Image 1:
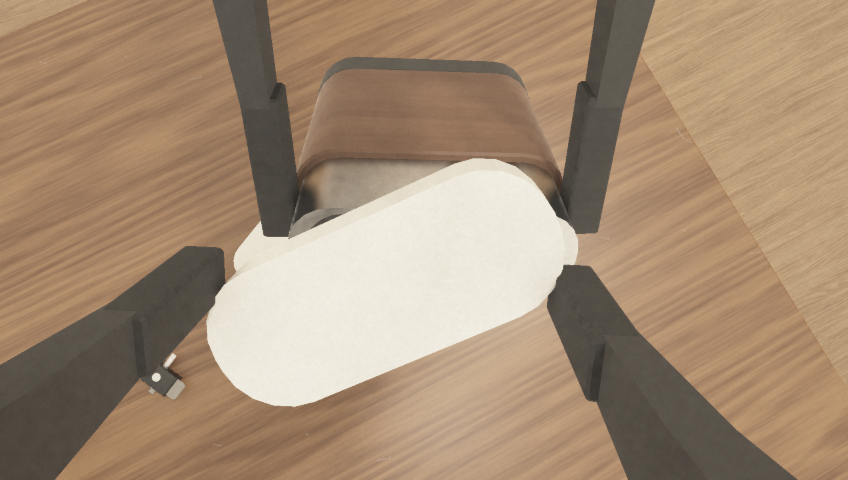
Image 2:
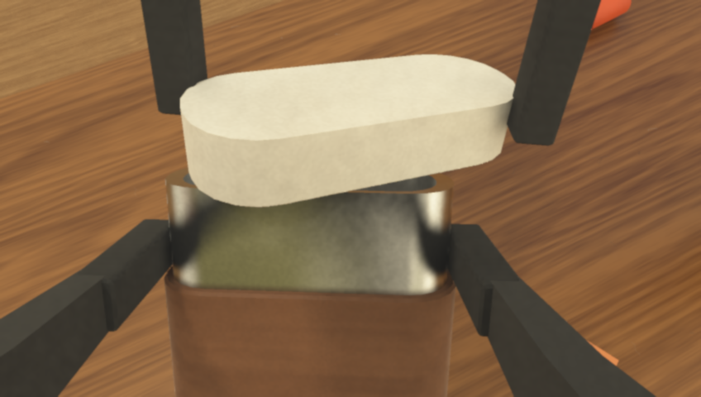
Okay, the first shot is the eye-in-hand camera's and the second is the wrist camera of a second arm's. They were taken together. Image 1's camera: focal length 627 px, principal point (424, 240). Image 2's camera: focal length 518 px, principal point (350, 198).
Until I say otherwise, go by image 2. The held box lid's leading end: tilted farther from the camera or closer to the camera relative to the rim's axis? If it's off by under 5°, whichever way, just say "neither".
Farther

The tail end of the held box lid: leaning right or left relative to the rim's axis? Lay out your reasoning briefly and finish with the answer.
Leading end at (356, 148)
10 mm back along its center line: (360, 101)
If it were straight, that would be at (357, 97)
The difference has a component of 2.2 px right
At about 5.28 px/mm, that's 2.2 / 5.28 = 0.4 mm
Its tail end leans asin(0.4 / 10) = 2° that way, so its leading end points left
=> Right

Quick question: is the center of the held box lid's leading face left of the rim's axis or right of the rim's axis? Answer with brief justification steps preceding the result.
Leading end at (356, 148), rim at (310, 177)
Gap along the axis ≈ 6.1 mm
Pushed straight on, it lands at (355, 178)
Its miss has a component of 45.3 px right
Scale that way ≈ 4.98 px/mm
Offset = 45.3 / 4.98 = 9.1 mm
=> Right

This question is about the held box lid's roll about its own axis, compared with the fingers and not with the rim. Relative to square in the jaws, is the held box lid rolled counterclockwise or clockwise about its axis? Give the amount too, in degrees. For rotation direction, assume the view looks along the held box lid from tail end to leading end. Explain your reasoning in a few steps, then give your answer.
Across its leading end, its midline runs from (191, 176) to (486, 126)
Square in the fingers, that would run from (195, 135) to (517, 162)
So it's rolled about 28° counterclockwise
=> Counterclockwise, 28°

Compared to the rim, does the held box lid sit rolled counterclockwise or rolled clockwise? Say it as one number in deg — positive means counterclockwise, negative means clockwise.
28

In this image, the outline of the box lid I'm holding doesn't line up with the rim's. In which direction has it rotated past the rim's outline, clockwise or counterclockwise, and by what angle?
Counterclockwise, 28°.

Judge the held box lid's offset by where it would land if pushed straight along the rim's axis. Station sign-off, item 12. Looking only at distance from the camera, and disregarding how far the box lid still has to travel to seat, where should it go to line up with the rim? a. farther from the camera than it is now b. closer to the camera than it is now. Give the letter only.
a

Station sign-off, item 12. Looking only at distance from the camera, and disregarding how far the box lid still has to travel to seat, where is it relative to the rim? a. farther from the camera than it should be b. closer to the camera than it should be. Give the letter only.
b
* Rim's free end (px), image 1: (433, 253)
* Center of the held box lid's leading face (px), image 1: (387, 271)
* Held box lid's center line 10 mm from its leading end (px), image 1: (382, 290)
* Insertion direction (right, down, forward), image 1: [-0.03, -0.57, 0.82]
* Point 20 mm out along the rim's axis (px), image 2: (309, 75)
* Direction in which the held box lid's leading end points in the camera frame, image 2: [-0.07, 0.82, 0.57]
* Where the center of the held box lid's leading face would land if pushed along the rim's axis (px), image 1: (387, 252)

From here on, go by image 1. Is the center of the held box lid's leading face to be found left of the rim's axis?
Yes

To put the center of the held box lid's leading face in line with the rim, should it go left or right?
Right
